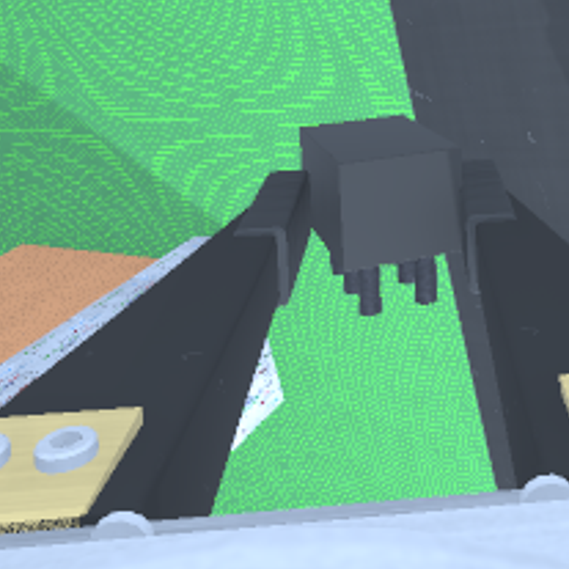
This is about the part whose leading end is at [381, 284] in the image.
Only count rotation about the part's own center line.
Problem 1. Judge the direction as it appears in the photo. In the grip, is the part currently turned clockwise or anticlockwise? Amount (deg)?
18 degrees anticlockwise
